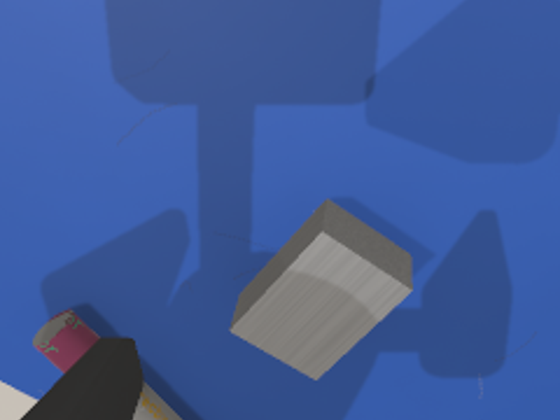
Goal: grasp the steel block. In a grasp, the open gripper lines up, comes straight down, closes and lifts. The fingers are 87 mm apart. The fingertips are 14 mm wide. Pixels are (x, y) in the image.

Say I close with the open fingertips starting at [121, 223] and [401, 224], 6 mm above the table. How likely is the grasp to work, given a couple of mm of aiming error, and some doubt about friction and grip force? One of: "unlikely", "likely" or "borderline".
unlikely
